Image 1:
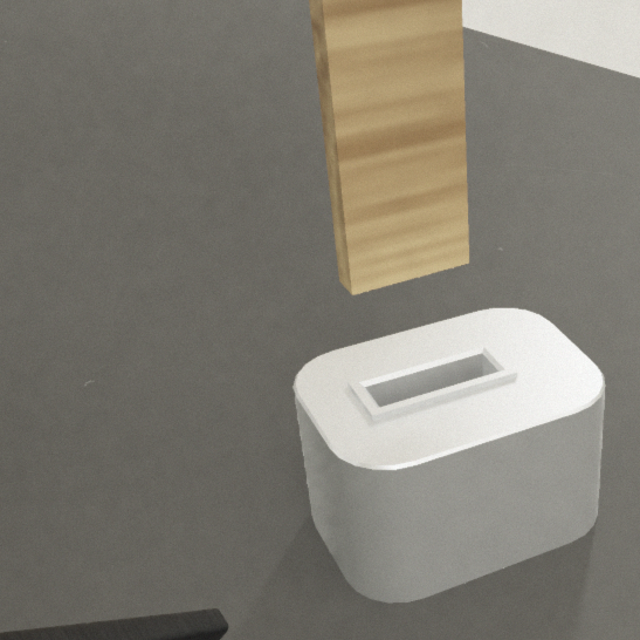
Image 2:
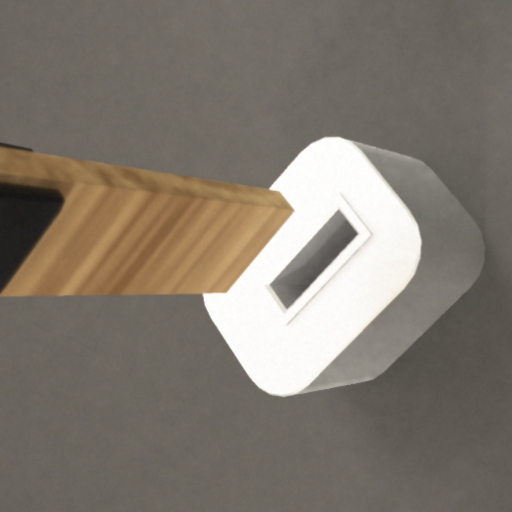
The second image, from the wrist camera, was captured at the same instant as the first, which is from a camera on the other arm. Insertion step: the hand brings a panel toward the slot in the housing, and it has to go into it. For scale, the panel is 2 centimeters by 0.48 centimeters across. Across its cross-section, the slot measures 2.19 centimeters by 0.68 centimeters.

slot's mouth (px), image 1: (432, 376)
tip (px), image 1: (405, 272)
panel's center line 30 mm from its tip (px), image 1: (392, 83)
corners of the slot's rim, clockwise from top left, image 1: (364, 383), (481, 349), (499, 368), (380, 404)
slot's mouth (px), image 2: (310, 259)
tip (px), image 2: (253, 242)
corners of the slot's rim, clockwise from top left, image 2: (336, 208), (356, 233), (284, 310), (266, 284)
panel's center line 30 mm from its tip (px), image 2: (115, 233)
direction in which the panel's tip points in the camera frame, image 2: [0.46, 0.06, 0.89]
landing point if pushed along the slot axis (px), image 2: (322, 247)
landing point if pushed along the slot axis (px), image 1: (412, 381)

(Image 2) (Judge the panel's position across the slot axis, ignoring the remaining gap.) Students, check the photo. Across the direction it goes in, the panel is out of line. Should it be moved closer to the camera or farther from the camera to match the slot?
Farther

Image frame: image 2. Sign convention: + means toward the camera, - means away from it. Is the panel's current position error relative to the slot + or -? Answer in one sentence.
The error is +.

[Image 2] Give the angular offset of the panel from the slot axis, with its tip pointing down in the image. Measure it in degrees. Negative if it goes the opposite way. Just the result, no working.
0

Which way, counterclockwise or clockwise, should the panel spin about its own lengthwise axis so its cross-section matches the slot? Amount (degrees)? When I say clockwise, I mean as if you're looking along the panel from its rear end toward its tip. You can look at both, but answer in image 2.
clockwise, 2 degrees

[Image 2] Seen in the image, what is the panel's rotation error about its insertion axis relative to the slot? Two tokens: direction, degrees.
anticlockwise 2

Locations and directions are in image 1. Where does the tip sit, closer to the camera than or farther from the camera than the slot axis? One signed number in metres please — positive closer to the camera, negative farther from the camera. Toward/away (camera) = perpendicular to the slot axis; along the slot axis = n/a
0.001

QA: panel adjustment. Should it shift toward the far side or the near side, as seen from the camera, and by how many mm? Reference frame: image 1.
Far side, 1 mm
